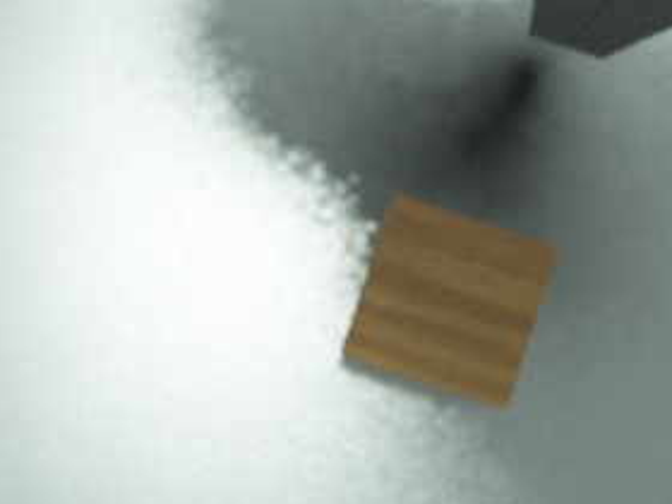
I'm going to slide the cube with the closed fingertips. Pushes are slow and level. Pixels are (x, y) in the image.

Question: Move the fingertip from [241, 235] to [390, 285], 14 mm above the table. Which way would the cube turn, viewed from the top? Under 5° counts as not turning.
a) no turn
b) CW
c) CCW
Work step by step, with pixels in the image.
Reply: In the image, it goes mostly right.
The center of mass is at [443, 303].
The push's line passes through the center of mass.
Pushing right, through the center of mass, slides it with almost no turn.
Answer: a
